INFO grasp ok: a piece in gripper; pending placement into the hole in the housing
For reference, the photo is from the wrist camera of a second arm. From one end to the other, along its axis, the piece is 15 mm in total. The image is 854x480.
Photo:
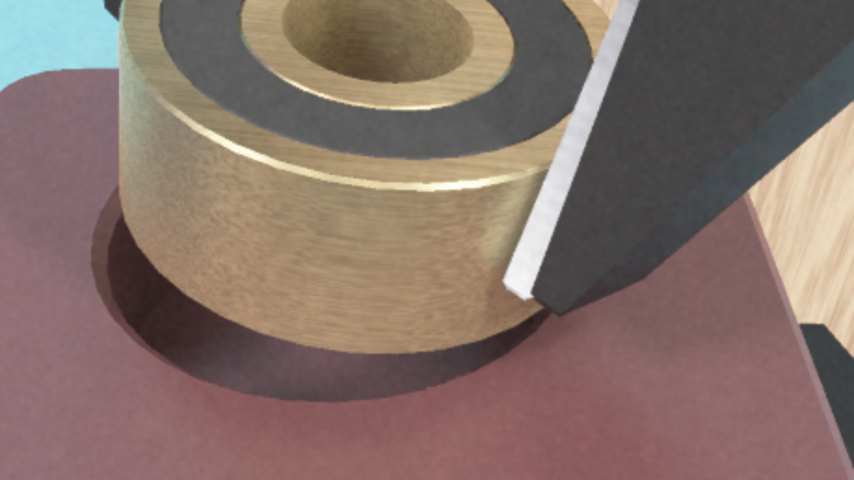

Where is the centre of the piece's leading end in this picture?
(355, 190)

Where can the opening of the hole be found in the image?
(333, 231)

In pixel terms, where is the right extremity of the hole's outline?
(559, 225)

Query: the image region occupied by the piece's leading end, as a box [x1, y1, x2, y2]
[119, 61, 585, 353]

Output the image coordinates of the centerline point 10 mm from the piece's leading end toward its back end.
(370, 83)

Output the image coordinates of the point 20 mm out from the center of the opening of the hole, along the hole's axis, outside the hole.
(326, 14)

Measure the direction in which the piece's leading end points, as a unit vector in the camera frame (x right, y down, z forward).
[-0.10, 0.72, 0.69]

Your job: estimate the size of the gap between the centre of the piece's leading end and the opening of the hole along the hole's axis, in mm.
5.3 mm

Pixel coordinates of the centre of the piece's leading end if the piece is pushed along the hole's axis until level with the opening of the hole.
(355, 242)

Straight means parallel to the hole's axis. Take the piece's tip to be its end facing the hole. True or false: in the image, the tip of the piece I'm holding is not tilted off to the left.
False

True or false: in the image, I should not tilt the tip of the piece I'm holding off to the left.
True

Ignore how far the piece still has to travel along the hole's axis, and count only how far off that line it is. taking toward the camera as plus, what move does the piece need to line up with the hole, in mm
-1.5 mm

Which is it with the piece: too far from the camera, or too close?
Too close to the camera, 1.5 mm.

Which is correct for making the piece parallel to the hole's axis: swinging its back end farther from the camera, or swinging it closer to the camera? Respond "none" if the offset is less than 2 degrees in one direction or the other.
none

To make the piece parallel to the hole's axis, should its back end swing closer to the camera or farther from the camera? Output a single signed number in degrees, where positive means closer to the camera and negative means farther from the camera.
-1.4
